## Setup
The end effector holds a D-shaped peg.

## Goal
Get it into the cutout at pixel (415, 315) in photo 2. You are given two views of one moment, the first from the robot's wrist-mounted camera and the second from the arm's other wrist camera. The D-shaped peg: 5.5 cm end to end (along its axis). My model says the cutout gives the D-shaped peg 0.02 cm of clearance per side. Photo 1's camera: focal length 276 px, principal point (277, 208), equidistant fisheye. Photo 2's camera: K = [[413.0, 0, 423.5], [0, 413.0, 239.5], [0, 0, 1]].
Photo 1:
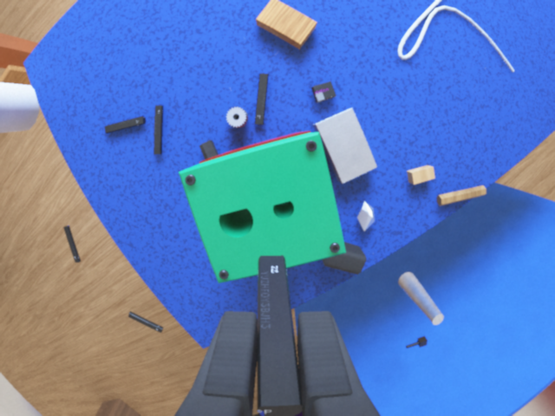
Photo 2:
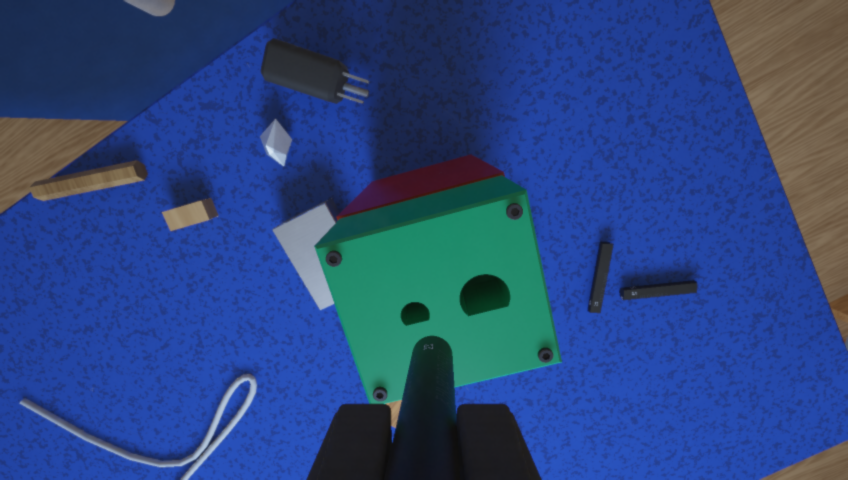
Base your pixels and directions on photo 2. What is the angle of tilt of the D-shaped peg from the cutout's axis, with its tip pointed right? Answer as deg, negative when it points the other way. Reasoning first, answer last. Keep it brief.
Tip at (432, 355)
30 mm back along its center line: (427, 417)
If it were straight, that would be at (435, 447)
The difference has a component of 8.7 px left
At about 5.85 px/mm, that's 8.7 / 5.85 = 1.5 mm
Its tail end leans asin(1.5 / 30) = 3° that way, so its tip points right
Answer: 3
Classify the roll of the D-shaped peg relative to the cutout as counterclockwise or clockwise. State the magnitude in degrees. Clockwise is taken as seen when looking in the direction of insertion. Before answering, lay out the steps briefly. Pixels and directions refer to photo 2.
Across its tip, its midline runs from (412, 355) to (452, 355)
Matched to the cutout, that would run from (412, 360) to (451, 350)
So it's rolled about 15° clockwise
Answer: 15° clockwise
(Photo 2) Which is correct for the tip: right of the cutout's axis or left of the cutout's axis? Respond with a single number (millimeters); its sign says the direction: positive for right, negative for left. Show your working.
Tip at (432, 355), cutout at (415, 315)
Gap along the axis ≈ 40.7 mm
Pushed straight in, it lands at (429, 291)
Its miss has a component of 14.5 px right
Scale that way ≈ 2.94 px/mm
Offset = 14.5 / 2.94 = 4.9 mm
Answer: 4.9
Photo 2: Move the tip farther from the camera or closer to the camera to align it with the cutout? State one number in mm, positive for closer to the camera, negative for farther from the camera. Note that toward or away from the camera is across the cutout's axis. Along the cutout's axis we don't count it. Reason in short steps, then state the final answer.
Photo 2: tip at (432, 355), cutout at (415, 315)
Photo 1: tip at (271, 262), cutout at (283, 208)
Let g be the gap along the axis, d the offset away from photo 2's camera, and s the offset to the right in photo 2
s ≈ 4.9 mm
In photo 2 it looks 9.3 mm out along the axis: 0.43 g + 0.9 d - 0.04 s = 9.3
In photo 1 it looks 18.6 mm out along the axis: 0.26 g - 0.96 d - 0.09 s = 18.6
Solving: g = 40.6 mm, d = -8.8 mm
Answer: -8.8
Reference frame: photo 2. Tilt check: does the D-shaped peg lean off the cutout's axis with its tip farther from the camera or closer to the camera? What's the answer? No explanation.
Farther
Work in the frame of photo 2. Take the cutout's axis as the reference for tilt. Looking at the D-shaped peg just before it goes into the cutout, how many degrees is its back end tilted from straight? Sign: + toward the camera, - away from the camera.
+11°
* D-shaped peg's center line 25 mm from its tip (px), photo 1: (274, 313)
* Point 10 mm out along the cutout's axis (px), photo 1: (284, 214)
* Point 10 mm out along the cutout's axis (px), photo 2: (414, 329)
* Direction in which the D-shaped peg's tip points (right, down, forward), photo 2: [0.05, -0.07, 1.00]
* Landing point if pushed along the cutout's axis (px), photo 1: (273, 225)
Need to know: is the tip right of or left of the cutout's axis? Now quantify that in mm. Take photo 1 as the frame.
5.1 mm left
